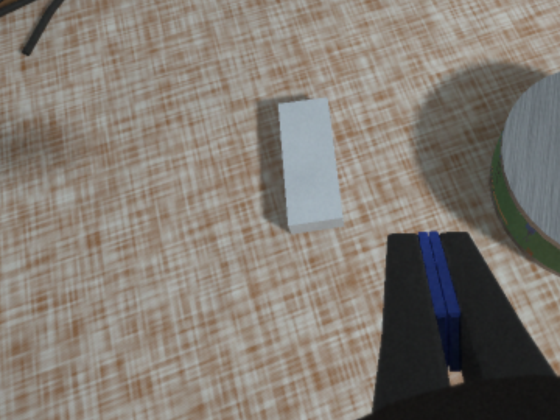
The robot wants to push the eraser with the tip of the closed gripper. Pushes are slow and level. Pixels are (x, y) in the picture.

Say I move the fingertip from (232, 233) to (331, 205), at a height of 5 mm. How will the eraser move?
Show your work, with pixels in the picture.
In the picture, it goes mostly right.
The center of mass is at (310, 163).
The push's line passes below the center of mass.
Pushing right, below the center of mass, turns it counterclockwise.
Answer: It slides, and turns counterclockwise by about 40° (seen from above).
